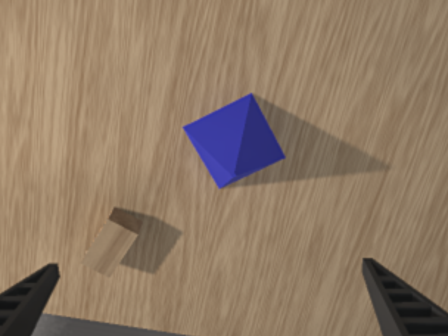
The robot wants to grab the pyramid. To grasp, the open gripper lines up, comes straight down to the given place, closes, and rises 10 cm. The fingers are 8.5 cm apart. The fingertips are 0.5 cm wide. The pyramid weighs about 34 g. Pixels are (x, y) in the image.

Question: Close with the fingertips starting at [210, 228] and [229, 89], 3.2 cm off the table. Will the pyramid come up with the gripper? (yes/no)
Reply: no
